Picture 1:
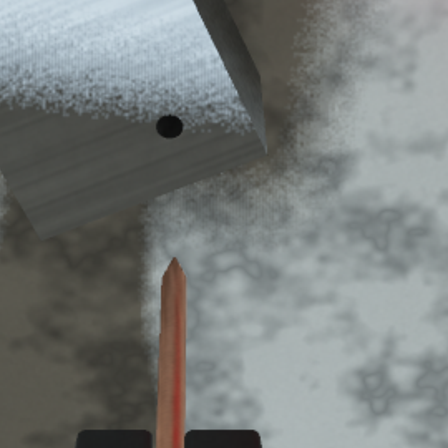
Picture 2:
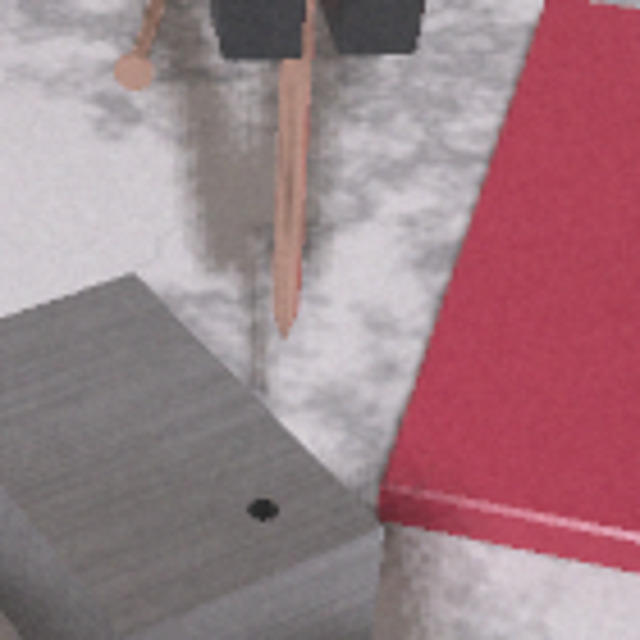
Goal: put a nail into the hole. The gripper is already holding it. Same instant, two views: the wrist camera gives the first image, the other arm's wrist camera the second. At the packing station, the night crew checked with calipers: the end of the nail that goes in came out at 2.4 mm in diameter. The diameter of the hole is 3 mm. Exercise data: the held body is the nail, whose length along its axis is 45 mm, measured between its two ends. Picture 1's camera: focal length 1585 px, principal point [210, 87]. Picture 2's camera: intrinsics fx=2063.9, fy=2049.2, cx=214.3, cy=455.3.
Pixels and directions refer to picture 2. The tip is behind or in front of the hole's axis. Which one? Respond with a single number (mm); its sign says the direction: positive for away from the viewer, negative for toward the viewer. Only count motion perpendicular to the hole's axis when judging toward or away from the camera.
-2.1

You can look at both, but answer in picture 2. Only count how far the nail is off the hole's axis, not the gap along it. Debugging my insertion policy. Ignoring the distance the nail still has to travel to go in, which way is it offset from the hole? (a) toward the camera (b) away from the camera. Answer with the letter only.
a

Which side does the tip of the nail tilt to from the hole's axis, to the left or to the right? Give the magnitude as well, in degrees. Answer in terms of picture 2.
Right, 1°
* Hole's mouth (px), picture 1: [169, 126]
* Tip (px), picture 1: [174, 258]
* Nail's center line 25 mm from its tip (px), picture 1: [170, 430]
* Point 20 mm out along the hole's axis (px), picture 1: [168, 229]
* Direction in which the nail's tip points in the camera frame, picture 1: [-0.01, -0.47, 0.88]
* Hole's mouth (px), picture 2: [263, 510]
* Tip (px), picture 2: [284, 340]
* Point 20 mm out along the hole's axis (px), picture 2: [271, 340]
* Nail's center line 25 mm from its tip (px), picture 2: [295, 84]
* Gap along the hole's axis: 21.8 mm
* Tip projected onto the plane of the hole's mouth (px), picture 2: [273, 526]
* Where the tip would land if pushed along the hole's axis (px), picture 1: [175, 144]
